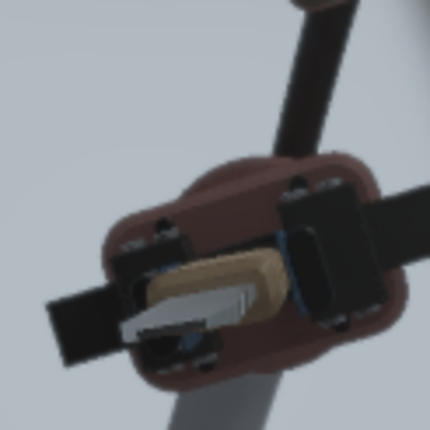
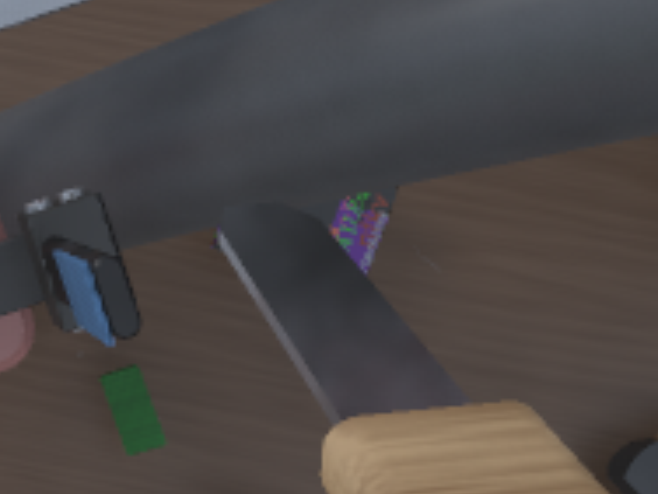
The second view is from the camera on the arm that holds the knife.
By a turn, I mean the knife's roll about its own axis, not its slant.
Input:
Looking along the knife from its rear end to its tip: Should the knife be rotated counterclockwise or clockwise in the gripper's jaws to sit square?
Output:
clockwise
